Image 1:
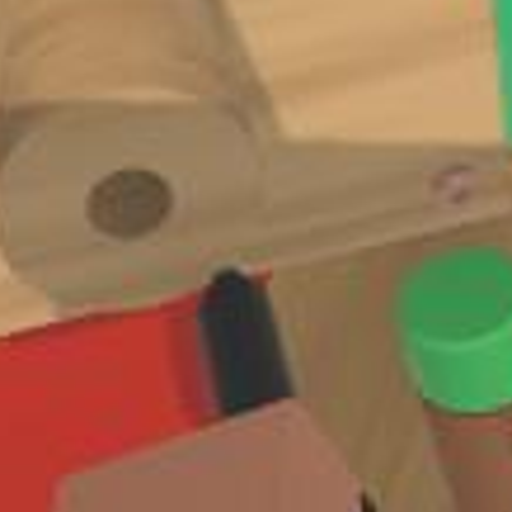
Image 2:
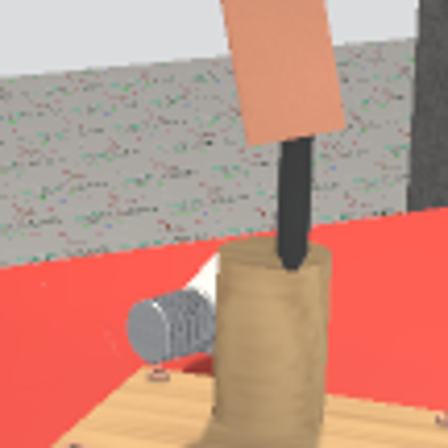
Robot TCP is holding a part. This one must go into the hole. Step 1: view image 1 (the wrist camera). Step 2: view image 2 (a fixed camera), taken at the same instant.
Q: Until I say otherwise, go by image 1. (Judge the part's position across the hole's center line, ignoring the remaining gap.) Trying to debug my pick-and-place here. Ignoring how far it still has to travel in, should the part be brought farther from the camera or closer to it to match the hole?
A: Closer

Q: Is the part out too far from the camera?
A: Yes

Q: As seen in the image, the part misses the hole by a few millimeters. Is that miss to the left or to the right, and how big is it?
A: To the right, 5.7 mm

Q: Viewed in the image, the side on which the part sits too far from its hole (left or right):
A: Right

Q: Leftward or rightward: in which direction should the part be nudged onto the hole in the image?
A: Leftward
